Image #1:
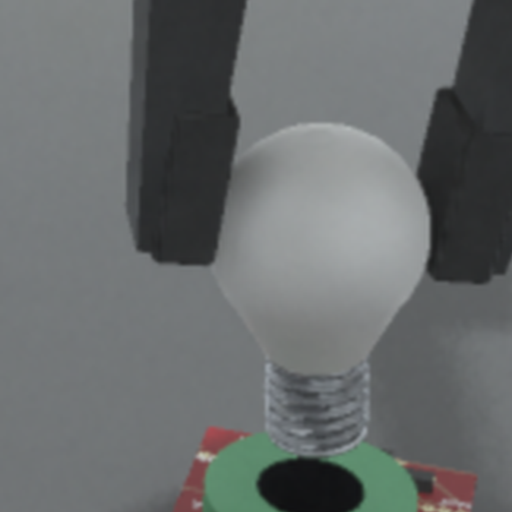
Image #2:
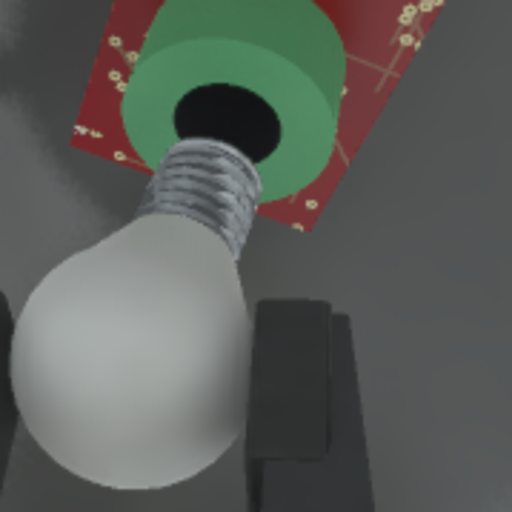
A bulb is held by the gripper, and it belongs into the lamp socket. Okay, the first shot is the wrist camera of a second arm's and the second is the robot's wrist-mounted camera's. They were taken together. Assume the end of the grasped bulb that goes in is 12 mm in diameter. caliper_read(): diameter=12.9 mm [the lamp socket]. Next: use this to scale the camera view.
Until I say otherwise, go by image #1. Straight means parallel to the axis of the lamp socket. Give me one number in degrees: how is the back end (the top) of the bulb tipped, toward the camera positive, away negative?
+3°
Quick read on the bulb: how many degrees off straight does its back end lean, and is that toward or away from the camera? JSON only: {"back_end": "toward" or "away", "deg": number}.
{"back_end": "toward", "deg": 3}
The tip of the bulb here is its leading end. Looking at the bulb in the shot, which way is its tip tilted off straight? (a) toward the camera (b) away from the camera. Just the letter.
b
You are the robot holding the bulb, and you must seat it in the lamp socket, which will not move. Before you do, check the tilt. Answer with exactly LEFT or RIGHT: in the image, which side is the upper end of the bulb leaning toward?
LEFT
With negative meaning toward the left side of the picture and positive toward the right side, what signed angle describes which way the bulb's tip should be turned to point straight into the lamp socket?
-5°
